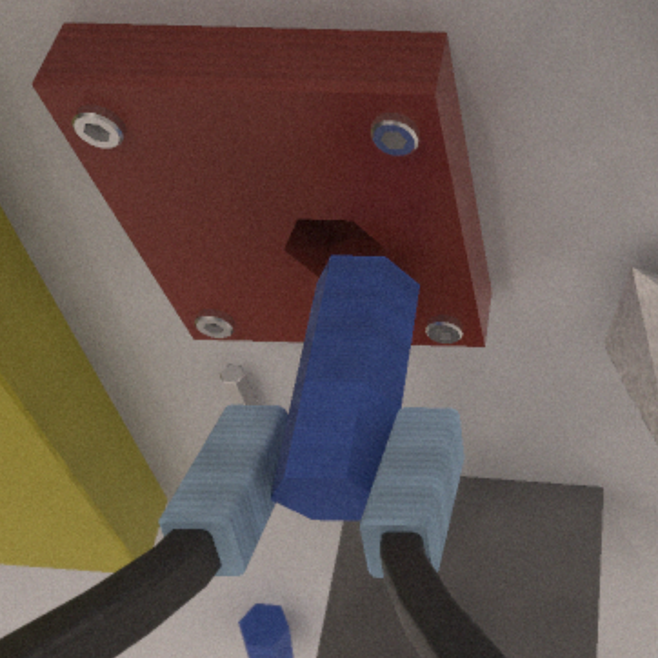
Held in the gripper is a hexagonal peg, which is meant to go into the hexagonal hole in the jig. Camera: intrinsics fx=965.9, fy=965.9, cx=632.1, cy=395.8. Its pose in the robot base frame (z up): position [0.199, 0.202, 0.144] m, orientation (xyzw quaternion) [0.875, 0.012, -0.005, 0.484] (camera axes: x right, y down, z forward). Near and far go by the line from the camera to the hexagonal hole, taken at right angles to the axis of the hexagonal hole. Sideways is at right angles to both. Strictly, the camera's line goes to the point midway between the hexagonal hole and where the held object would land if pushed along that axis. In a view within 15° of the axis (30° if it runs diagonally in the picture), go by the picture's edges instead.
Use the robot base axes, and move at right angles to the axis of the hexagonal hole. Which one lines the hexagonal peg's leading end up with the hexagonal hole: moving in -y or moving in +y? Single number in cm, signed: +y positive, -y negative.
0.33

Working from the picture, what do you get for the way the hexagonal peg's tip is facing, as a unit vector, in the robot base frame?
[-0.01, 0.03, -1.00]

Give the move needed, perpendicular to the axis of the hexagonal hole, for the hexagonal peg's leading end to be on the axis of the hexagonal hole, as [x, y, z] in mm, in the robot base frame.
[-4.2, 3.3, 0.0]

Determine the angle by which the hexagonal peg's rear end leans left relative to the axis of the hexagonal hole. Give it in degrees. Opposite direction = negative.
-1

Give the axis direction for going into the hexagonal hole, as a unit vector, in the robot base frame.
[0.00, 0.00, -1.00]

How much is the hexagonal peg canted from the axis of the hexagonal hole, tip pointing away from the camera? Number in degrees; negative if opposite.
-1

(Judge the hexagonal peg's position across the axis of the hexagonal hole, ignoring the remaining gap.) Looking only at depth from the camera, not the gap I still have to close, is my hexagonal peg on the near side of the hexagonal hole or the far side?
It's on the far side.

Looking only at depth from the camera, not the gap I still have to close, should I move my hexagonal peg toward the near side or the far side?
Toward the near side.
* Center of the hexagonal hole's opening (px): (336, 251)
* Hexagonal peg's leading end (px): (368, 284)
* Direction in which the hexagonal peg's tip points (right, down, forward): [0.01, -0.86, 0.51]
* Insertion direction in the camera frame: [0.02, -0.85, 0.53]
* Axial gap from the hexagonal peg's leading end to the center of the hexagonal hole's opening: 0.30 cm
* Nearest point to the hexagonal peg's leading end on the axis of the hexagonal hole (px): (332, 268)
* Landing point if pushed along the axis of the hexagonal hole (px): (371, 267)
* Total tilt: 2 deg
